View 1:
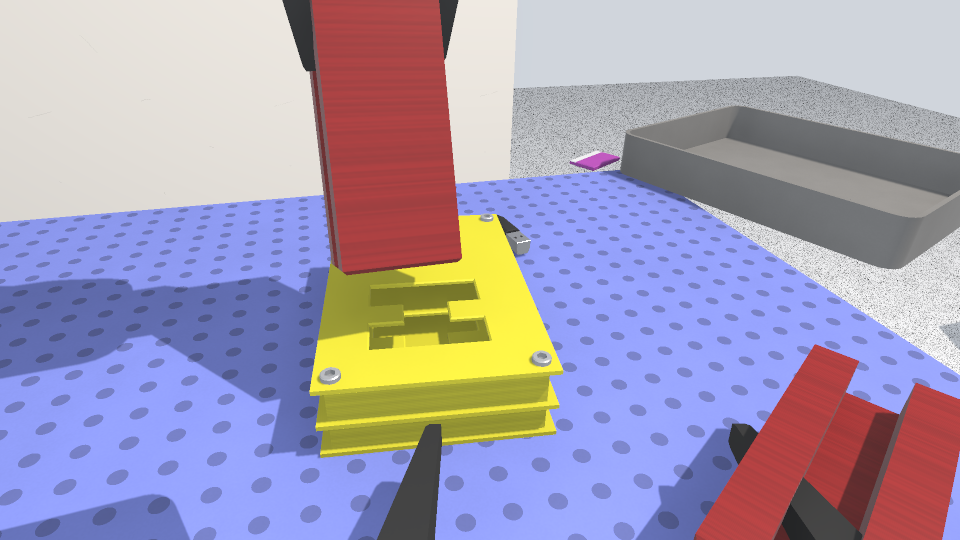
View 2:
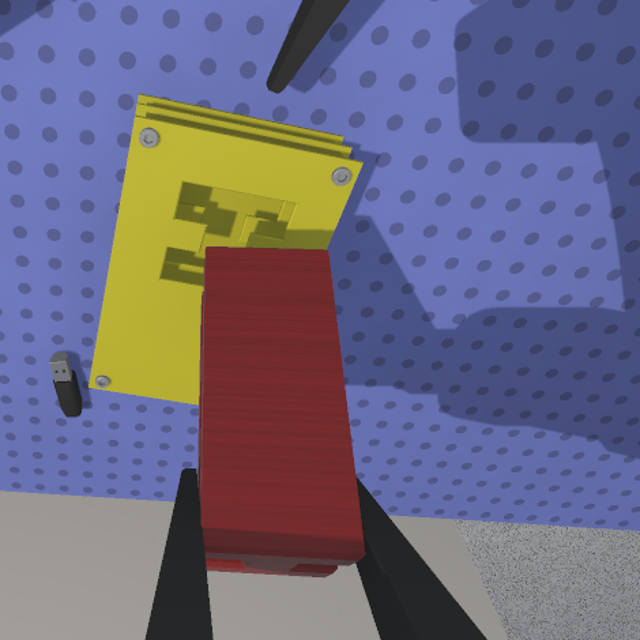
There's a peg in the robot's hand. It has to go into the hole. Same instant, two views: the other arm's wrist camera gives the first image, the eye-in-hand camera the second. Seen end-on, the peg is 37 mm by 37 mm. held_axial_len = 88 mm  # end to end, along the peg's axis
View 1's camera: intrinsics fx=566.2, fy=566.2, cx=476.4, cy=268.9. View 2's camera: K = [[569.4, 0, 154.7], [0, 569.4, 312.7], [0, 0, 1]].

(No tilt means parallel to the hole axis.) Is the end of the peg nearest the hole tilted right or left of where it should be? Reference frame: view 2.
right

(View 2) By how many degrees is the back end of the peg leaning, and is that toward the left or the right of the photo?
7.7°, toward the left.

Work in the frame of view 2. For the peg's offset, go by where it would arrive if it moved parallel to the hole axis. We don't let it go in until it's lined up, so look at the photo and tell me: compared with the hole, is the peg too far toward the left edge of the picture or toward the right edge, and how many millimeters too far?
Toward the right edge, 9 mm

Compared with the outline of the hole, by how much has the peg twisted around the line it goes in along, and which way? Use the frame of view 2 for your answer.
Anticlockwise, 11.8°.

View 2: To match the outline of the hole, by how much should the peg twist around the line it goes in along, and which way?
Clockwise, 11.8°.

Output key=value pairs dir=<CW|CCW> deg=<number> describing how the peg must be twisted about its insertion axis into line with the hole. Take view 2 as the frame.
dir=CW deg=11.8

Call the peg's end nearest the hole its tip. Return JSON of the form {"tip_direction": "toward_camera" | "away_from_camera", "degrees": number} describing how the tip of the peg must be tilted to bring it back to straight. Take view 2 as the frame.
{"tip_direction": "away_from_camera", "degrees": 22.5}

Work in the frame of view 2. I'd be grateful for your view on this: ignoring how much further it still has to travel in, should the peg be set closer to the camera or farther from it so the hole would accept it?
closer

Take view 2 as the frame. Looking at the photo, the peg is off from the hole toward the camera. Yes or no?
No

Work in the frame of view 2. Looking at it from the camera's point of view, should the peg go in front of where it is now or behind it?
front
